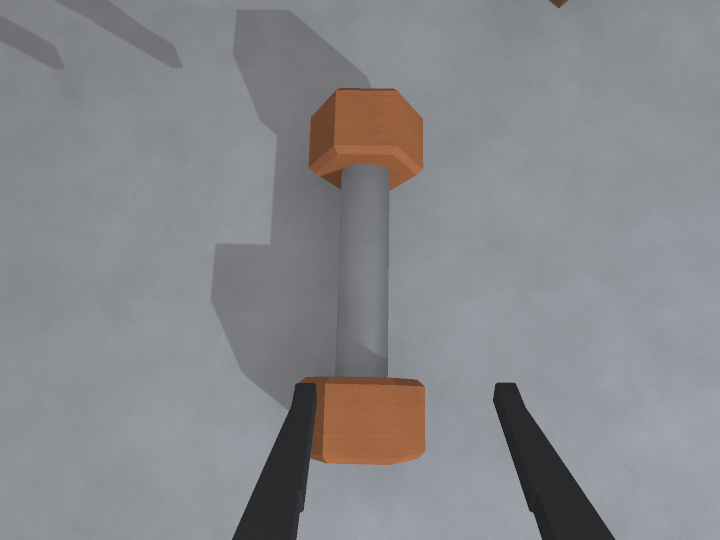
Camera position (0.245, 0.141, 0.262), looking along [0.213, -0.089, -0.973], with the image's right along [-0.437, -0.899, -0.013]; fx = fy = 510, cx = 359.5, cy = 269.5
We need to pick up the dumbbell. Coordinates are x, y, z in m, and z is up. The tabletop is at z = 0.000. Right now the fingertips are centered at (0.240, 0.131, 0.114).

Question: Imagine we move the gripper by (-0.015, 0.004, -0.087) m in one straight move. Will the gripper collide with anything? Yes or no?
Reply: Yes

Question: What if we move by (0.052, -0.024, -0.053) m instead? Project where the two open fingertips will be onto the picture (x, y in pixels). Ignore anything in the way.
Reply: (329, 247) and (450, 247)

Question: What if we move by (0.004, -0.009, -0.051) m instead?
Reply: (347, 372) and (477, 371)
